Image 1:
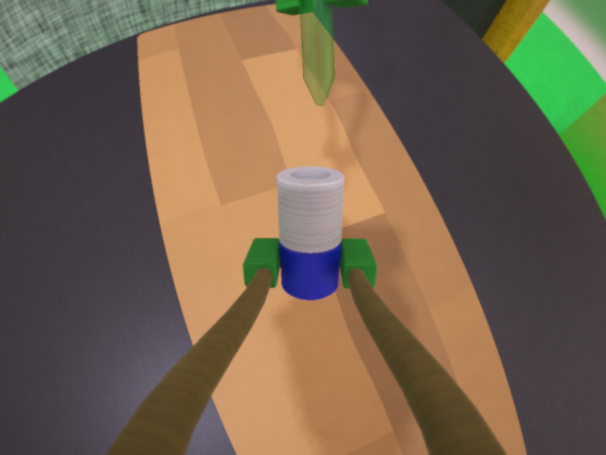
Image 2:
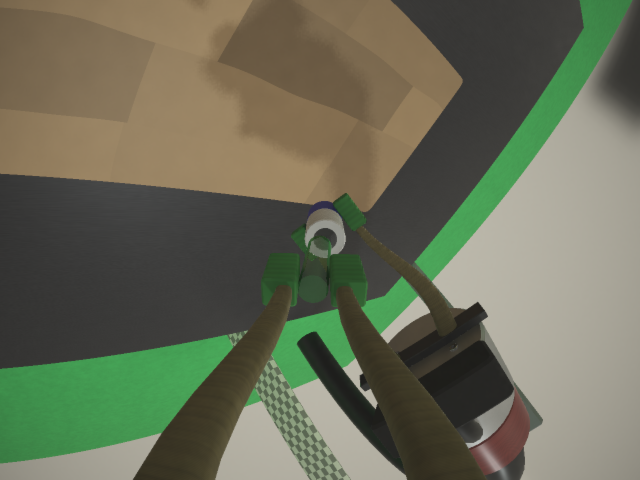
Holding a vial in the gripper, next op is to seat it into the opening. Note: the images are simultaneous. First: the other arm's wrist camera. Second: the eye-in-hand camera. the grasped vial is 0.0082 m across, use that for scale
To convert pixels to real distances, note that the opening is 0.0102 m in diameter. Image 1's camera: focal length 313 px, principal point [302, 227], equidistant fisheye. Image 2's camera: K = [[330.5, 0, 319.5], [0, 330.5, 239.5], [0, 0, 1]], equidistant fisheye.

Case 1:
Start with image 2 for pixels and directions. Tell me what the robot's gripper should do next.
Tilt the vial's back end 3 degrees to the right, pivoting on its tip. Shift the vial 1.7 mm to the right and 6.4 mm further from the camera. Then slide it straight in.

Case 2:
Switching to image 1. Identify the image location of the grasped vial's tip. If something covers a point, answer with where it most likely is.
[320, 105]

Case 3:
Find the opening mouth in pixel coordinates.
[310, 174]

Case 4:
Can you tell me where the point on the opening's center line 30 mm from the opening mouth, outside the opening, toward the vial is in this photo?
[310, 56]

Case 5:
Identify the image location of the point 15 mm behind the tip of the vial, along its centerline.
[317, 50]

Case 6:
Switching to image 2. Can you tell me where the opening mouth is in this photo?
[325, 239]

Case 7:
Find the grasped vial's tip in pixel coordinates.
[320, 239]

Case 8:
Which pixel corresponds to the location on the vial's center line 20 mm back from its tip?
[317, 261]

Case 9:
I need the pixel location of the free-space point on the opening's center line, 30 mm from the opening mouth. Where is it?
[326, 269]

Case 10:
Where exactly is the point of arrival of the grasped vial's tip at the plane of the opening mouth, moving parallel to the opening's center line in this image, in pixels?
[320, 225]

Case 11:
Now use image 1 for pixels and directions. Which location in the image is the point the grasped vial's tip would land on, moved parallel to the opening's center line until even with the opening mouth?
[319, 168]

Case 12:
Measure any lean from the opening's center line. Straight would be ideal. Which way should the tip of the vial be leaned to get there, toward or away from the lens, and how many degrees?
Away from the lens, 2°

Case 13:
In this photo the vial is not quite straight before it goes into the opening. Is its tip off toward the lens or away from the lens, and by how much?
Toward the lens, 2°

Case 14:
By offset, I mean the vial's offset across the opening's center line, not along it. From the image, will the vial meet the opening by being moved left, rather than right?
Yes
